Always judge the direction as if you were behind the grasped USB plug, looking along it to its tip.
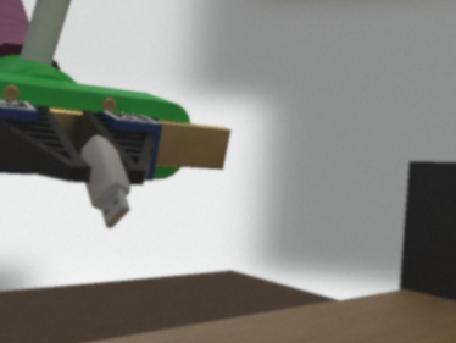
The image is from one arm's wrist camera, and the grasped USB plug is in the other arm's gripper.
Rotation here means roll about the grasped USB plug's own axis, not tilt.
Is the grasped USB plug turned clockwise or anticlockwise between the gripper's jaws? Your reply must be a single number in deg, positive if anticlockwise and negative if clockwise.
24
